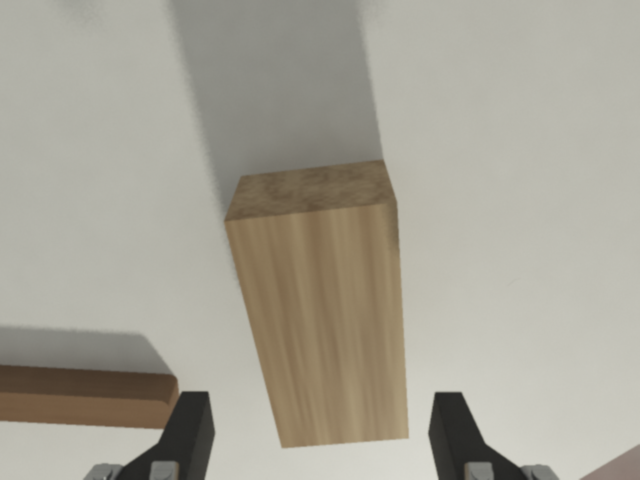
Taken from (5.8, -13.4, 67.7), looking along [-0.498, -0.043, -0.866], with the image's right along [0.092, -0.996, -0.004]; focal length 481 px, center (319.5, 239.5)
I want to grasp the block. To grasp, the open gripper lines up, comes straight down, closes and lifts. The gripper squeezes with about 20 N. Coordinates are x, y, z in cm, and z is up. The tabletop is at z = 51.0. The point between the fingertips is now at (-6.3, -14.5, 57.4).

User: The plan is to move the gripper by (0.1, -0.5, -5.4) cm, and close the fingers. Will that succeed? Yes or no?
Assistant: Yes

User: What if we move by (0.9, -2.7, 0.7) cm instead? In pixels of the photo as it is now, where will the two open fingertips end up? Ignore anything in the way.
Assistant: (300, 418) and (533, 419)

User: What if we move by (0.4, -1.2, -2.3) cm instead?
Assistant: (260, 353) and (454, 353)
